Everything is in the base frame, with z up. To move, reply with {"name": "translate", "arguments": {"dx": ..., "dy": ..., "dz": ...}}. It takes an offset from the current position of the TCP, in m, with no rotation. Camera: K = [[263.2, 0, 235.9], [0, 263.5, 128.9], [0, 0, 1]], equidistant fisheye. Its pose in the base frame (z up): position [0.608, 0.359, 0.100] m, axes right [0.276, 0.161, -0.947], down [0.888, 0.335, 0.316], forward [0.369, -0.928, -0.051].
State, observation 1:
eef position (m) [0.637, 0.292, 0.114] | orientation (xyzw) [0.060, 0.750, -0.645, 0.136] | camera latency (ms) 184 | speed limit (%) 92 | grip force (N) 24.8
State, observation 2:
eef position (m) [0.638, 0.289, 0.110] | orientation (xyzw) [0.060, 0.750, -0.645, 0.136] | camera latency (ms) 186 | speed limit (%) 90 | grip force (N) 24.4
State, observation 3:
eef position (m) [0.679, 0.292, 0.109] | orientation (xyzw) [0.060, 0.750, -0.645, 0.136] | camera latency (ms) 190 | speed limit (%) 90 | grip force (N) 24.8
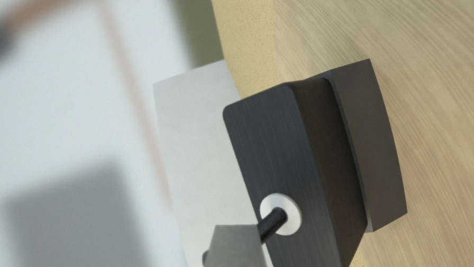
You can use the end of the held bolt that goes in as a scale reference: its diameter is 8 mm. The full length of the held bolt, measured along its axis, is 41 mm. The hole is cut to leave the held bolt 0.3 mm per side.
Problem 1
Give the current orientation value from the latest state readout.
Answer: [0.060, 0.750, -0.645, 0.136]
